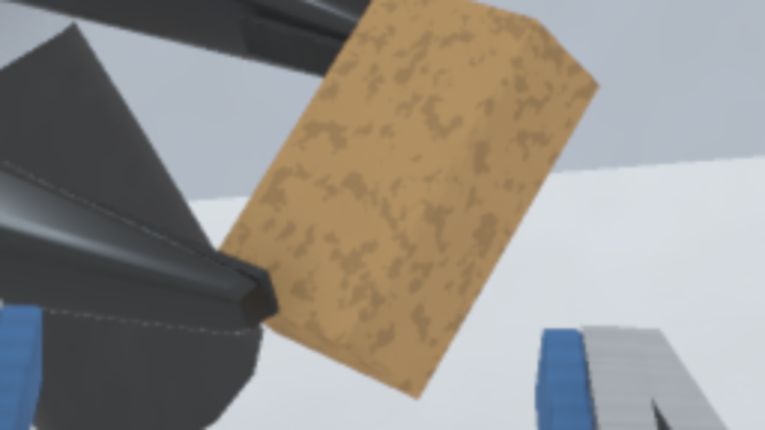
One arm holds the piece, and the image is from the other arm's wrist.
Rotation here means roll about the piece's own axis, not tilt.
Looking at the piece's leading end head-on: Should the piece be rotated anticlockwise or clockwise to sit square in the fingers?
Clockwise
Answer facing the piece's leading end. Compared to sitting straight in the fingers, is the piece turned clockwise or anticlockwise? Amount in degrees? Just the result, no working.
Anticlockwise, 30 degrees
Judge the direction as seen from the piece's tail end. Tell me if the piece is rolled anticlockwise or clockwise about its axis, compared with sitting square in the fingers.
Clockwise
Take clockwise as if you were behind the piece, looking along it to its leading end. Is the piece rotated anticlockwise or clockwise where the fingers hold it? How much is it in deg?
Clockwise, 30 degrees
